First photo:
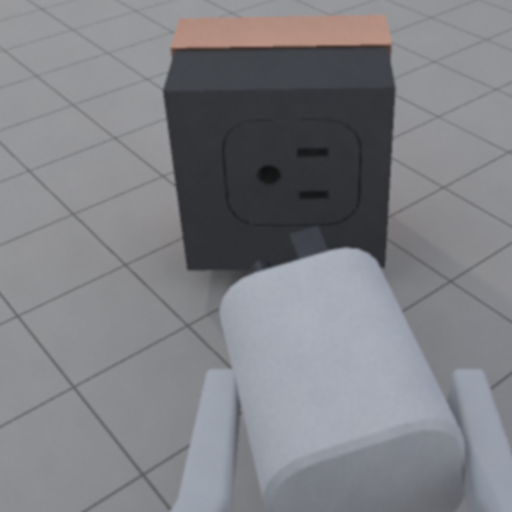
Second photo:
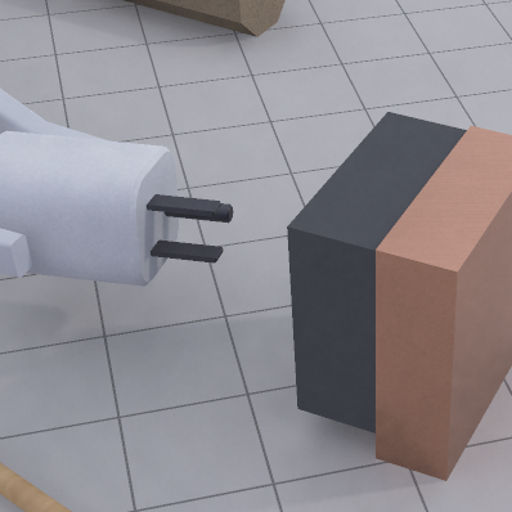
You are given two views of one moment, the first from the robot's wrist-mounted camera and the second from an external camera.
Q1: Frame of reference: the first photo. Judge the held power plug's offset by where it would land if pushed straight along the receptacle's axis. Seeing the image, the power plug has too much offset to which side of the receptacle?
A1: The left

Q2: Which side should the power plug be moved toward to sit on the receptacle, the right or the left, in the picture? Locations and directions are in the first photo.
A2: right

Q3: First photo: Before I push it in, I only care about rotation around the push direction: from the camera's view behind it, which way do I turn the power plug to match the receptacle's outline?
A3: Clockwise

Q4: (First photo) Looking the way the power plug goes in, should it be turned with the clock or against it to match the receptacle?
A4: With it

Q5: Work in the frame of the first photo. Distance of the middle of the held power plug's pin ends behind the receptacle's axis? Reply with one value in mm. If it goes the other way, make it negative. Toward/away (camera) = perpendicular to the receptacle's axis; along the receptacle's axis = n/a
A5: 0.9
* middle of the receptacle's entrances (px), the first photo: (292, 175)
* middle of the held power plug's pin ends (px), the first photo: (286, 260)
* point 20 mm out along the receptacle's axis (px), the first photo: (291, 223)
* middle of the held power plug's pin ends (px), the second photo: (224, 223)
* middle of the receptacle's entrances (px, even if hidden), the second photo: (338, 254)
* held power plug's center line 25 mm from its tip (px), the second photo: (129, 213)
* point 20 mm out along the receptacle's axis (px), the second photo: (265, 234)
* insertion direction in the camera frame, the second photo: [0.92, 0.28, -0.29]
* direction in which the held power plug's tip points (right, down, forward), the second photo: [0.99, 0.12, -0.12]
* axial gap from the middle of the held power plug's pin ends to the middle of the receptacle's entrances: 32.2 mm
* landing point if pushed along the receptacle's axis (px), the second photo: (339, 255)
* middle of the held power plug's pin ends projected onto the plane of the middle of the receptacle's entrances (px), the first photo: (288, 178)

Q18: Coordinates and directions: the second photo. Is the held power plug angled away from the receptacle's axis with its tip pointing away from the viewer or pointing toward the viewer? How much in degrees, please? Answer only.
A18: 10 deg away

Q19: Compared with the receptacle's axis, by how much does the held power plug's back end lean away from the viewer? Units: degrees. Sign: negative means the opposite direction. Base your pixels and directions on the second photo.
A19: -10
